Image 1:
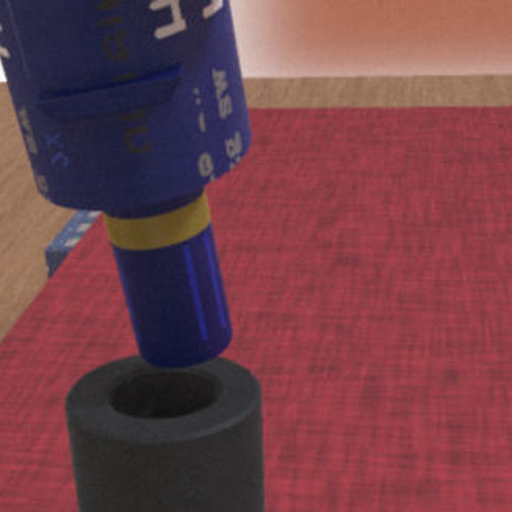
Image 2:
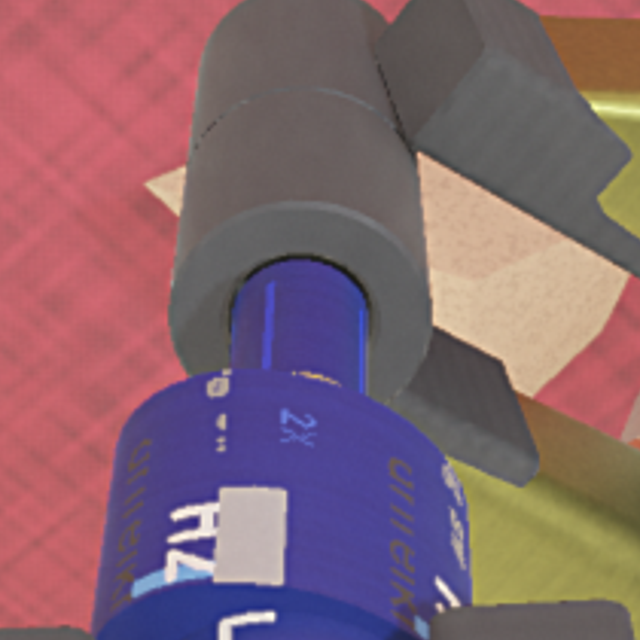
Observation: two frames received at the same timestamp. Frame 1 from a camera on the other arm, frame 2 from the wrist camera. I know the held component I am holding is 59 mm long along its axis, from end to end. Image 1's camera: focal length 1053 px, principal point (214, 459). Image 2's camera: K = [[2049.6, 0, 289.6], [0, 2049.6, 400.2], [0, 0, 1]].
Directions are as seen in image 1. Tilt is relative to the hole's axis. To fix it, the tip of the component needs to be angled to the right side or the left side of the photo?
It needs to be angled to the left side.

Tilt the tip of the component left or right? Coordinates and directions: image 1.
Left

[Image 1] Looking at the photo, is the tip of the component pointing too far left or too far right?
It's pointing too far right.

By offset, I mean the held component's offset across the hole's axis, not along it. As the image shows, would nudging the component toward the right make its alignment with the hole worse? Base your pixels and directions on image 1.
Yes

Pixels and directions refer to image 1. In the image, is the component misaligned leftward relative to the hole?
No

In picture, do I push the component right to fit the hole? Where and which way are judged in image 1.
No

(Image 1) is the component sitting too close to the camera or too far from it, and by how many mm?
too far from the camera, 2 mm

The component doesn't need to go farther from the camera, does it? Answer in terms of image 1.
No, it doesn't.

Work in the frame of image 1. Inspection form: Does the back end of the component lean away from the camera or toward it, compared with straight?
The back end leans 4° toward the camera.

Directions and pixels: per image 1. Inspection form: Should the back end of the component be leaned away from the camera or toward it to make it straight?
The back end should be leaned 4° away from the camera.

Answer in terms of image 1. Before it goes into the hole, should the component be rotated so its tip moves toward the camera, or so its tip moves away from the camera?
It should be rotated so its tip moves toward the camera.
